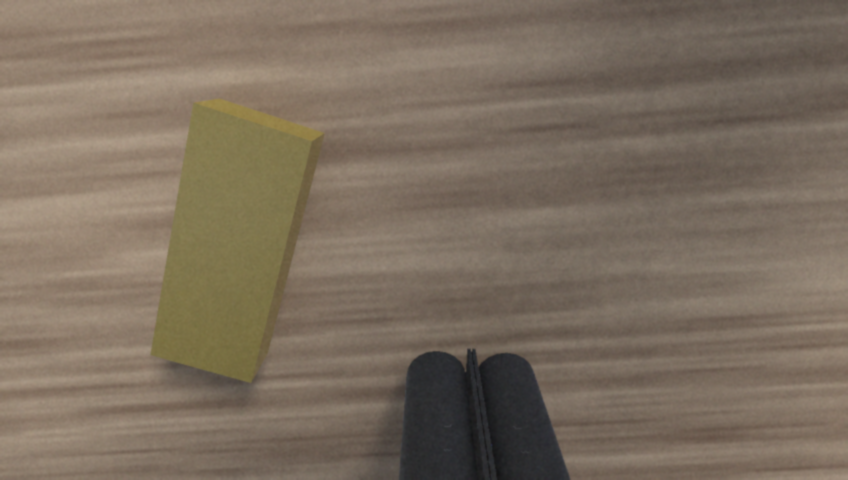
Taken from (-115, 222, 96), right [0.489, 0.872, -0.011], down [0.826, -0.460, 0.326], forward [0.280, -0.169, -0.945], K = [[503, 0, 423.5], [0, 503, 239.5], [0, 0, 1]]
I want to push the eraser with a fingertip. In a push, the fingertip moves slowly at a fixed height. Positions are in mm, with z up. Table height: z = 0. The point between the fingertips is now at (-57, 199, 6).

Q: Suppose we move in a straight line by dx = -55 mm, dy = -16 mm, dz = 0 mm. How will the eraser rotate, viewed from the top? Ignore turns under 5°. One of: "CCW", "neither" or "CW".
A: CCW
